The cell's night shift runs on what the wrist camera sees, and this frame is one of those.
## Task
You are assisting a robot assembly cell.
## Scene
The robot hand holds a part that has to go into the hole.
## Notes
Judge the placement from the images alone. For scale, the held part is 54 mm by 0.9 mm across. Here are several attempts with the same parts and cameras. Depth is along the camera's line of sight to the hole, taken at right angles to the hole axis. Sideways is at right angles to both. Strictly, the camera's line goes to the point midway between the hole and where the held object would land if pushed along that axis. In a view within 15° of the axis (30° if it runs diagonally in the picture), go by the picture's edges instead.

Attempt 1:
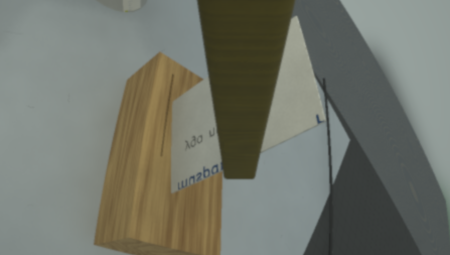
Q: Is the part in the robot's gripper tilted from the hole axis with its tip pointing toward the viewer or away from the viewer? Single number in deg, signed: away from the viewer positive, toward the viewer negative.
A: -2
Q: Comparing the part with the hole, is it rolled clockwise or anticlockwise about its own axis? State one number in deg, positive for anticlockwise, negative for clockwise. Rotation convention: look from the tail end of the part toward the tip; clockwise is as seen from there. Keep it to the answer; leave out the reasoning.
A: 4
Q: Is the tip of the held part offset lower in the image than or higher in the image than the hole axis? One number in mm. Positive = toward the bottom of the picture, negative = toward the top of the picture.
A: 16.2

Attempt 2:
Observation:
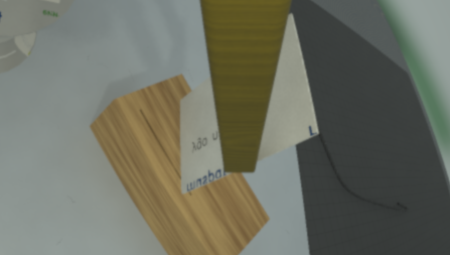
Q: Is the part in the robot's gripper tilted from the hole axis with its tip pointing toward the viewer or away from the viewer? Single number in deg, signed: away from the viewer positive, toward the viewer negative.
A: 3
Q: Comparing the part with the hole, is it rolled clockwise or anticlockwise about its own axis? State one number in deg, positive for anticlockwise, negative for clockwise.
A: -37

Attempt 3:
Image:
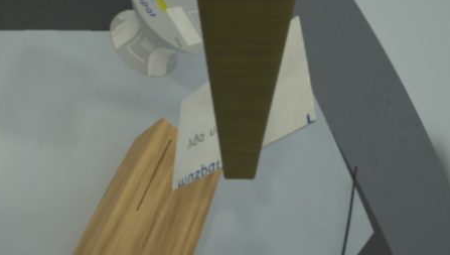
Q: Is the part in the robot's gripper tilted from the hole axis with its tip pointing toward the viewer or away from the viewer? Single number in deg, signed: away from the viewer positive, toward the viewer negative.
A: 0
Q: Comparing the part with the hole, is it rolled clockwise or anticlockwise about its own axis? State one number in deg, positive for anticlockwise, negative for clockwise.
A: 18
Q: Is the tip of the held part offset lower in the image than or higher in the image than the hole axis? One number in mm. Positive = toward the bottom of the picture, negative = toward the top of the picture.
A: -7.8

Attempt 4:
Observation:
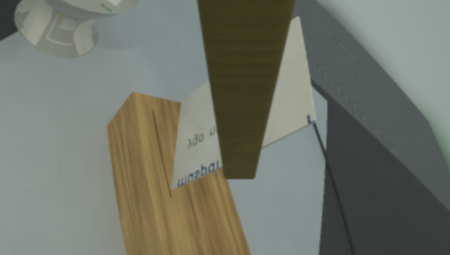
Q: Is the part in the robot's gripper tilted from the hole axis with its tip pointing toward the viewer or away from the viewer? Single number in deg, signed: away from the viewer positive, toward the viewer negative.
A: 6
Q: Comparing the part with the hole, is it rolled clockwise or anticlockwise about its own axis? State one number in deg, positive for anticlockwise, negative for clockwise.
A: -15
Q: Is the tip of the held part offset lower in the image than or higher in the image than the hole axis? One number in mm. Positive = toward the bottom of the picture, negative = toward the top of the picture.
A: 2.8

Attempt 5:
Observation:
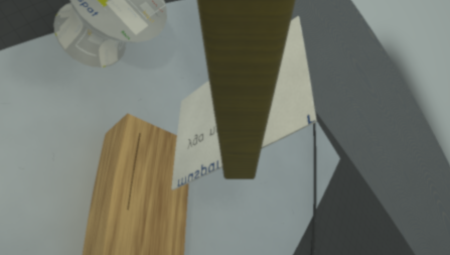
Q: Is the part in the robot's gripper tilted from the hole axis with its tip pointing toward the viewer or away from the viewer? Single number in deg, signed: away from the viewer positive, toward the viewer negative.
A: 0
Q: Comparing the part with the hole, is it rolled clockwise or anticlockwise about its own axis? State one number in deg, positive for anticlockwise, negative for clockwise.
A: 0
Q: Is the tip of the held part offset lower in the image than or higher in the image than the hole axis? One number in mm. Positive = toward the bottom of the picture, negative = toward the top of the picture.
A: 0.0

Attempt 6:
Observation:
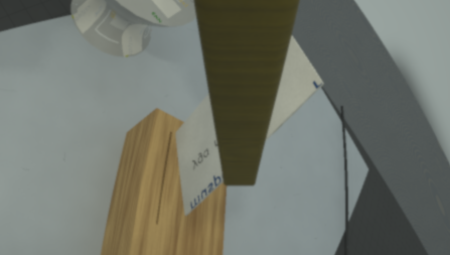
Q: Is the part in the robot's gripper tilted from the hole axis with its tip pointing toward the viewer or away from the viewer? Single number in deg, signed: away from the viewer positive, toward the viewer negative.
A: -10
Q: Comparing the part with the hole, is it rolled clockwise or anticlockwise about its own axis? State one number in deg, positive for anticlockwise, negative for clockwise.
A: 3
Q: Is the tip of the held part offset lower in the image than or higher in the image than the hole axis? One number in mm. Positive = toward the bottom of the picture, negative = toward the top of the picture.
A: 1.7

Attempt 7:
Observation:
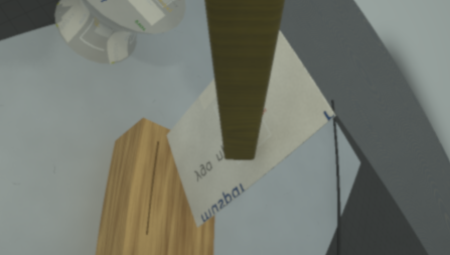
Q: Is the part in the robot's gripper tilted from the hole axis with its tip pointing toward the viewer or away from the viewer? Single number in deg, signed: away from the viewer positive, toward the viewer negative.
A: -5
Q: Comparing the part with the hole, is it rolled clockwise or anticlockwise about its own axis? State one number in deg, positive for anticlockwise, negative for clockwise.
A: 16
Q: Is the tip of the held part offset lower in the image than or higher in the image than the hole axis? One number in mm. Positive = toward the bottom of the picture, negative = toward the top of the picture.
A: 3.3

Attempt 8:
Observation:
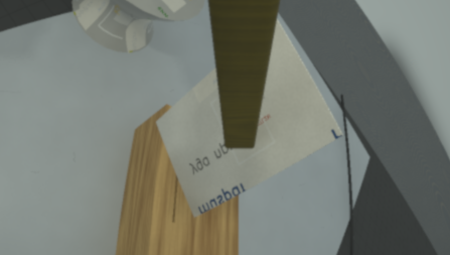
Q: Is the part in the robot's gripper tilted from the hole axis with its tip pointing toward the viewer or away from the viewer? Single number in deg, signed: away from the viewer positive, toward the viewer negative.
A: -5
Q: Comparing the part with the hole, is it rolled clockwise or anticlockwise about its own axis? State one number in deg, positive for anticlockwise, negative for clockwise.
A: 28
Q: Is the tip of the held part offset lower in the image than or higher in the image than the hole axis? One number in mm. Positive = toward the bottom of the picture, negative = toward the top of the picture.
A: -2.7
